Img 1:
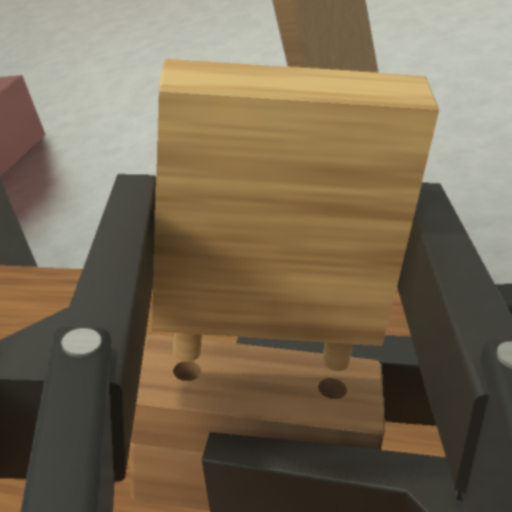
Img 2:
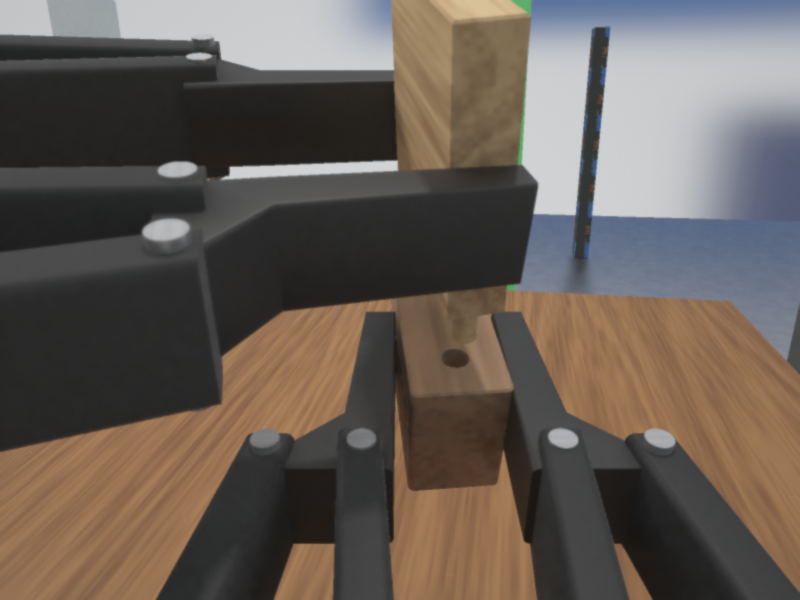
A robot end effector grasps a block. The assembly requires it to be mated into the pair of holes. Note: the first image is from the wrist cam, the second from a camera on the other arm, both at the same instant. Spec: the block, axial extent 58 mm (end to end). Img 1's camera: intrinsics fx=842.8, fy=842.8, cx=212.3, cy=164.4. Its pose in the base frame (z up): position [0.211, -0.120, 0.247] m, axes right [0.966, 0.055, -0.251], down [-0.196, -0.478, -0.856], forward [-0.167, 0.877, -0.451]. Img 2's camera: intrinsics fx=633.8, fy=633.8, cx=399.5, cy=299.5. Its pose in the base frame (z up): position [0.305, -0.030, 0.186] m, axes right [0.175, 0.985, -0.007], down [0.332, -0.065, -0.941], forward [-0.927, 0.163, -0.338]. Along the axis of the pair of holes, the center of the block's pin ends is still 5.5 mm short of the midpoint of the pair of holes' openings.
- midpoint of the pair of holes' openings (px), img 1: [259, 379]
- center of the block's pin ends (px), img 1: [261, 358]
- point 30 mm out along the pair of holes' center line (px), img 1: [270, 251]
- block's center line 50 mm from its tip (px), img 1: [291, 128]
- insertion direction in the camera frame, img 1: [-0.04, 0.86, 0.51]
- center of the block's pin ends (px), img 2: [444, 292]
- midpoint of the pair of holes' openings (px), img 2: [444, 314]
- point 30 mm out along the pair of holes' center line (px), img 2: [453, 183]
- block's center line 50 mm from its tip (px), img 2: [448, 38]
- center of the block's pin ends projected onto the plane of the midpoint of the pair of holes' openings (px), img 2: [443, 314]
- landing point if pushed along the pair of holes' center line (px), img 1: [259, 380]

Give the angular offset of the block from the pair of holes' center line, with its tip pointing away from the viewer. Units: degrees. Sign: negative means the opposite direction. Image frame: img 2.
2.4

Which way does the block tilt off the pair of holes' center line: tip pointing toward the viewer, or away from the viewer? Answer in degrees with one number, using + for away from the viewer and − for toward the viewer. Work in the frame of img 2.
2.4

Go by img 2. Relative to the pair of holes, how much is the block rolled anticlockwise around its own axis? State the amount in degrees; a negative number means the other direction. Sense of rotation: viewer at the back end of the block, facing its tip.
6.1

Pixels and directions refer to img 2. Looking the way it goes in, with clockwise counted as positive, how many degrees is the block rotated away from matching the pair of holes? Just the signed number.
-6.1

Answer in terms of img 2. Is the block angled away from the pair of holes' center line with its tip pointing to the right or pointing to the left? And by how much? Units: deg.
right, 2.5 degrees

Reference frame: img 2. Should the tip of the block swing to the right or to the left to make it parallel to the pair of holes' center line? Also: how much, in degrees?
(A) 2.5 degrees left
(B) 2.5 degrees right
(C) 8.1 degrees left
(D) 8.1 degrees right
A
